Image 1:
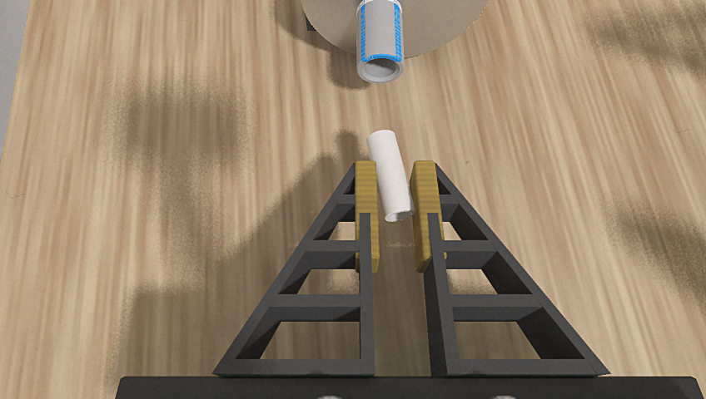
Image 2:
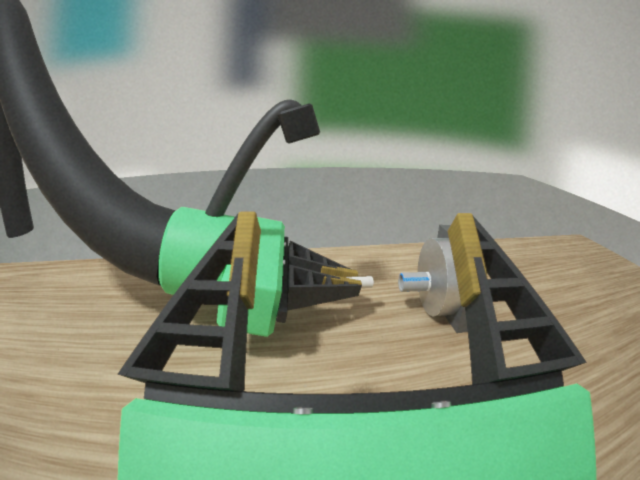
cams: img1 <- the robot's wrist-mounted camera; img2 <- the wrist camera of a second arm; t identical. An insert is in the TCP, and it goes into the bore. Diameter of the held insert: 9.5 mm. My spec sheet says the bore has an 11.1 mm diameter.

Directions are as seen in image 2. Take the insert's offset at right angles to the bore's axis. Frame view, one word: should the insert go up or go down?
down
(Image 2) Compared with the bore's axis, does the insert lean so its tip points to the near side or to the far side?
far side
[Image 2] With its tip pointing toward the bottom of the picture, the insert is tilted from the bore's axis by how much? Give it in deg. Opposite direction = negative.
-1
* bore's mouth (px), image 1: x=380, y=70
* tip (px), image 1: x=380, y=138
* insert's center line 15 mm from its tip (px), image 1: x=391, y=179
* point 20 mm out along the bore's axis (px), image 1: x=381, y=122
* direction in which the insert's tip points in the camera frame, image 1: [-0.19, -0.91, 0.38]
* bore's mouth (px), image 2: x=400, y=282
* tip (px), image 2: x=370, y=282
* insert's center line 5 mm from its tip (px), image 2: x=365, y=282
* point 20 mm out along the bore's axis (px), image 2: x=378, y=283
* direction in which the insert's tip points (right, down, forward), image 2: [0.96, 0.00, 0.29]
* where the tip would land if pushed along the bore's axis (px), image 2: x=400, y=281
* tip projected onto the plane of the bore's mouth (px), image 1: x=378, y=69
